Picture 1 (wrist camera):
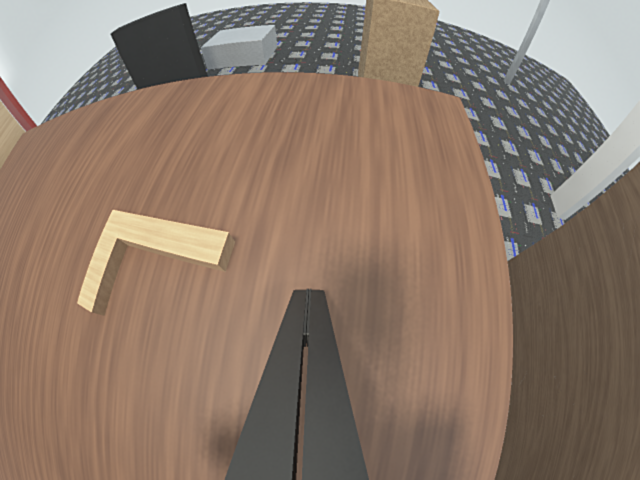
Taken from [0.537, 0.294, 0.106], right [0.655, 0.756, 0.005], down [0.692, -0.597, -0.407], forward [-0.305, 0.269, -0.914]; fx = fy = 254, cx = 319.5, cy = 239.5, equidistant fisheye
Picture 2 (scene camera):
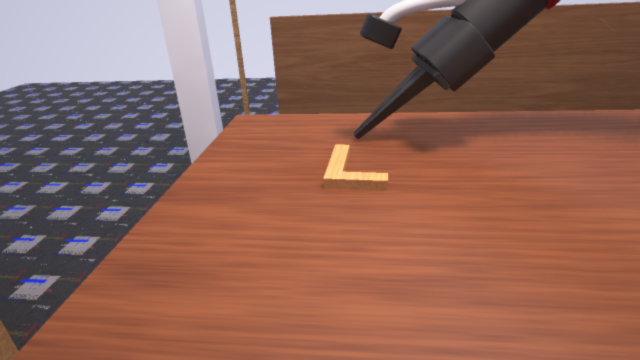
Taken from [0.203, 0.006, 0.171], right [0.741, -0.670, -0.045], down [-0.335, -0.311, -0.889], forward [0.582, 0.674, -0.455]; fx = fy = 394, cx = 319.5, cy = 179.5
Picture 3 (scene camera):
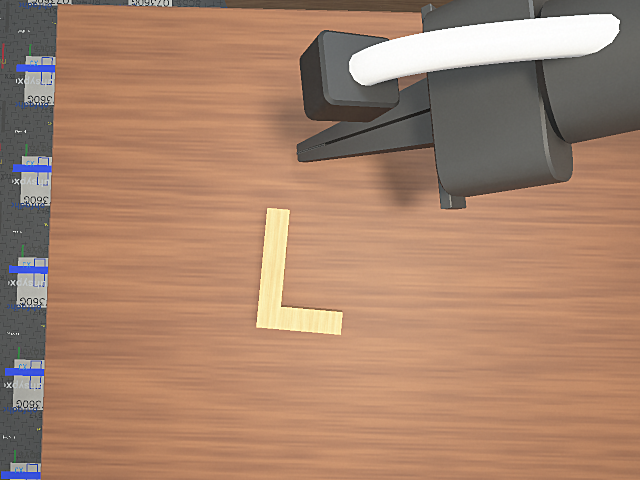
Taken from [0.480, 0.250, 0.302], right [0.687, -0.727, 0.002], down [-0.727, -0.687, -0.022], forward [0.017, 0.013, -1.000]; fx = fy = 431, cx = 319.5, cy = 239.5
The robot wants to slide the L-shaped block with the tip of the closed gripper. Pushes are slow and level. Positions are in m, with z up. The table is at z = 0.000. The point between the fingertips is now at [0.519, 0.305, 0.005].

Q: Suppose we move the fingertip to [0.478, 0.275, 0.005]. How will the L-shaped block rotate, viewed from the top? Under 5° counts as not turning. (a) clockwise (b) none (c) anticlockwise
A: b
